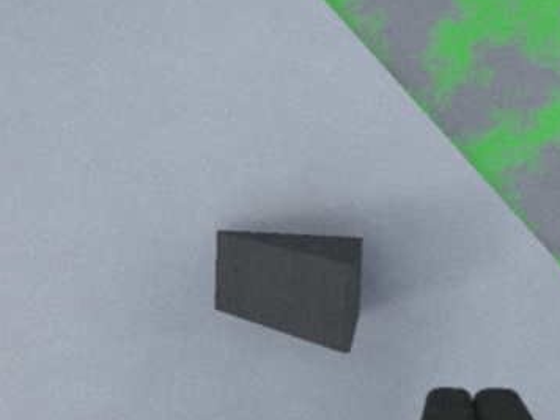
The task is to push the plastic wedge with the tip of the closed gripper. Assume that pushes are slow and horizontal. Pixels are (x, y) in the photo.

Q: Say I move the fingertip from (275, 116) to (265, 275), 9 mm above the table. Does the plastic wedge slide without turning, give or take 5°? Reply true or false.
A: false
